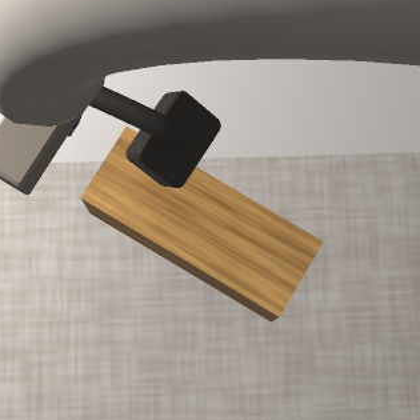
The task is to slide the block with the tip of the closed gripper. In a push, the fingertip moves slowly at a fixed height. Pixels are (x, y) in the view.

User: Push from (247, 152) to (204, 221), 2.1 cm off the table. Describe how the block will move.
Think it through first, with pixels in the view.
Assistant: In the view, it goes mostly down.
The center of mass is at (200, 226).
The push's line passes through the center of mass.
Pushing down, through the center of mass, slides it with almost no turn.
Answer: It slides along with almost no turn.
